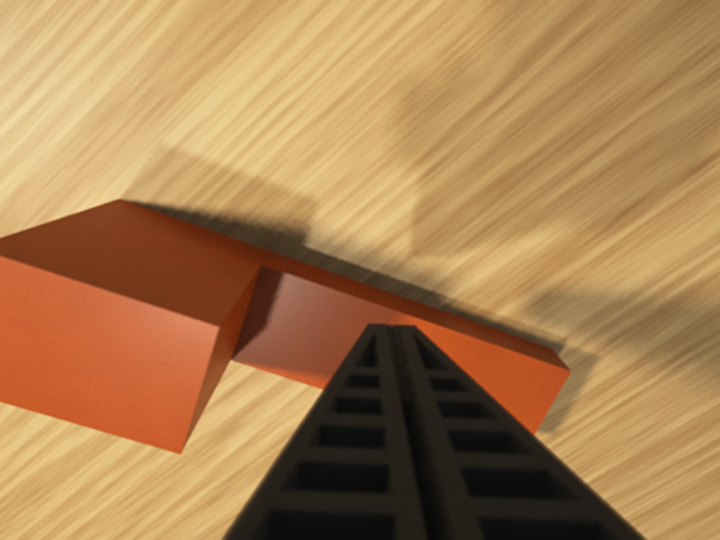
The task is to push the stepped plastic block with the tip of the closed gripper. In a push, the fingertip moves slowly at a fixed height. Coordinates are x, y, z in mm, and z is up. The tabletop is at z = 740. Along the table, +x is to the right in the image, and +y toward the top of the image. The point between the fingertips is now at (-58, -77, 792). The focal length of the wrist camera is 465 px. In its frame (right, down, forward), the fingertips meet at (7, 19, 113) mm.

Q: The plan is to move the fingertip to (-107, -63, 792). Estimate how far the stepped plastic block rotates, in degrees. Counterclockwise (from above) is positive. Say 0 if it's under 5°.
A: 10

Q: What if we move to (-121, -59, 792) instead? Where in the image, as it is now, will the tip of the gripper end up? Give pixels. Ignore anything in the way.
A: (122, 277)

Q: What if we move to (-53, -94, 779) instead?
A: (406, 381)

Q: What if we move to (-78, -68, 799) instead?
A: (306, 326)

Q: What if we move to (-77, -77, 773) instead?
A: (320, 316)

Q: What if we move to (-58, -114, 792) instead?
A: (387, 472)

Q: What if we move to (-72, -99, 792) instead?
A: (336, 424)
